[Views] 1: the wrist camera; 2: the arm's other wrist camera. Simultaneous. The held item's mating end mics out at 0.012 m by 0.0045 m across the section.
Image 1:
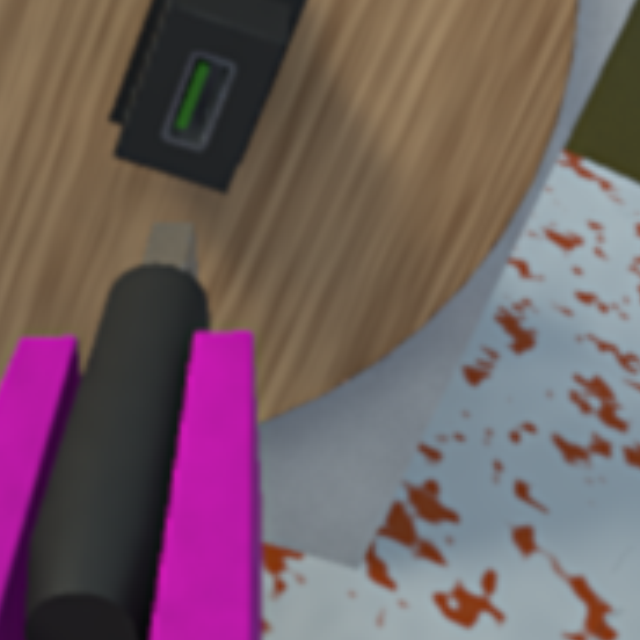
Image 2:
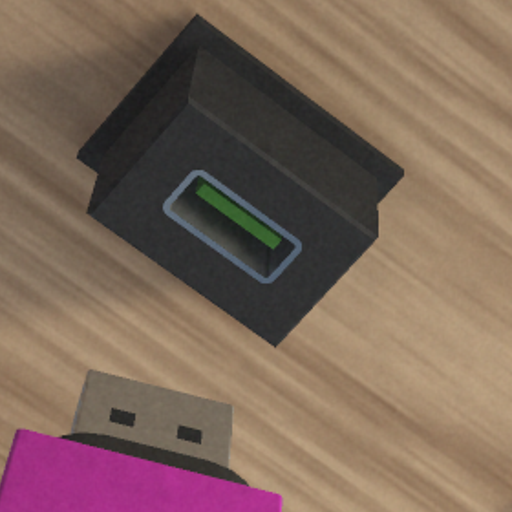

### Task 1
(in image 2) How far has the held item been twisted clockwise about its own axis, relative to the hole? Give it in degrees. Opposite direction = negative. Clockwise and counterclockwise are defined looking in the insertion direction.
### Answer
-22
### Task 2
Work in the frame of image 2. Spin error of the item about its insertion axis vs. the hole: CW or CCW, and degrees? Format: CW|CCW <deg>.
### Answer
CCW 22
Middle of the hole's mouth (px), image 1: [198, 101]
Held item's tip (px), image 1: [177, 270]
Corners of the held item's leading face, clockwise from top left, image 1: [152, 221], [195, 220], [201, 318], [160, 318]
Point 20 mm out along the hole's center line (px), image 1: [183, 178]
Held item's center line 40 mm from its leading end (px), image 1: [111, 553]
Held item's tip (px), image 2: [154, 409]
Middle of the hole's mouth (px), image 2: [232, 227]
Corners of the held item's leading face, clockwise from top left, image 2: [88, 366], [235, 404], [219, 451], [74, 414]
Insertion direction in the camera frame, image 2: [-0.01, -0.32, 0.95]
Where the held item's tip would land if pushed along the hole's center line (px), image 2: [189, 217]
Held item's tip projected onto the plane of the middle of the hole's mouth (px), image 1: [202, 131]
